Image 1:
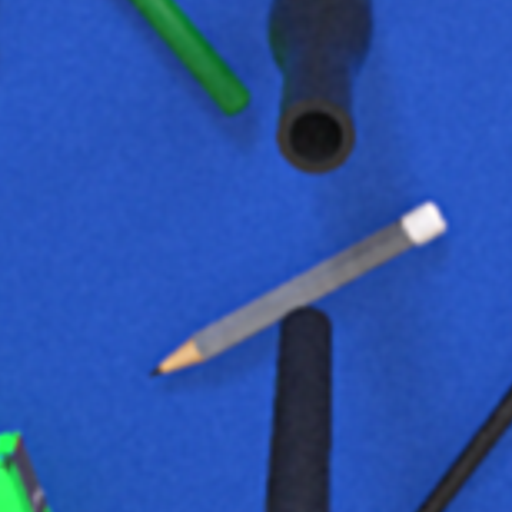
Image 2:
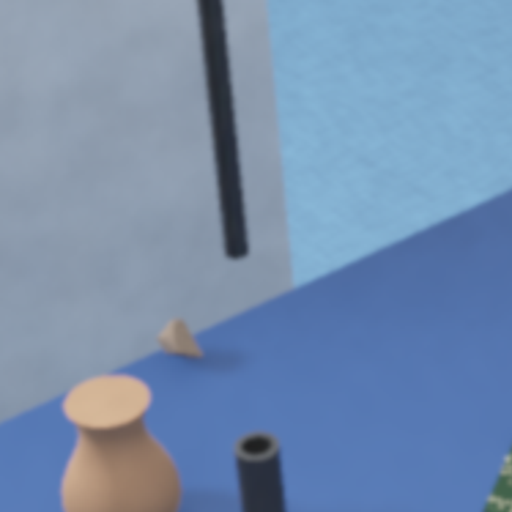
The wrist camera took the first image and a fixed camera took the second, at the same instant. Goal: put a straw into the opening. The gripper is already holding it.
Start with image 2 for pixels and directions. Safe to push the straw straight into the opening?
Yes. It's lined up and straight, so slide it straight in.
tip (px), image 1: [306, 329]
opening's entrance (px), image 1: [315, 136]
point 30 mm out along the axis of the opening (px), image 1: [312, 208]
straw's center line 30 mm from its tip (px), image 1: [299, 466]
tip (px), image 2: [236, 252]
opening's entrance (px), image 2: [256, 445]
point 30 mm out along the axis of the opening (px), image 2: [246, 360]
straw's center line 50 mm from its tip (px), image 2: [219, 87]
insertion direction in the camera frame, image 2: [-0.01, 0.82, 0.57]
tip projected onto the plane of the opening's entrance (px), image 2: [258, 446]
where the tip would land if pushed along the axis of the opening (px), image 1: [314, 141]
